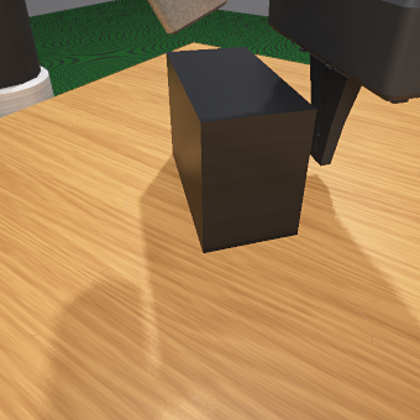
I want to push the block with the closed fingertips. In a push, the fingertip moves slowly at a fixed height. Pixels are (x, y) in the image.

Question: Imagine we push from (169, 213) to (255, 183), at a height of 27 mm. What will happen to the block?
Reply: It slides, and turns counterclockwise by about 30° (seen from above).

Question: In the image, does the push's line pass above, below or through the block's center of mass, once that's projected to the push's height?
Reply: Below it

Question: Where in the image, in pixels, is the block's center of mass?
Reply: (227, 136)

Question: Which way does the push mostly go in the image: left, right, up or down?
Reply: right
